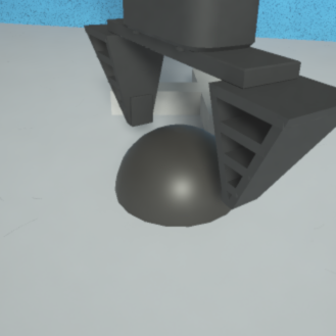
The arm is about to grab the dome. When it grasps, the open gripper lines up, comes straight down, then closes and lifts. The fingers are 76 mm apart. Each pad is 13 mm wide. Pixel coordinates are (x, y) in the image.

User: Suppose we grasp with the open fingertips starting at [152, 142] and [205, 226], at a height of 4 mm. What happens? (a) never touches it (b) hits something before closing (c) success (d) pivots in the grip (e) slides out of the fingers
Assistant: c
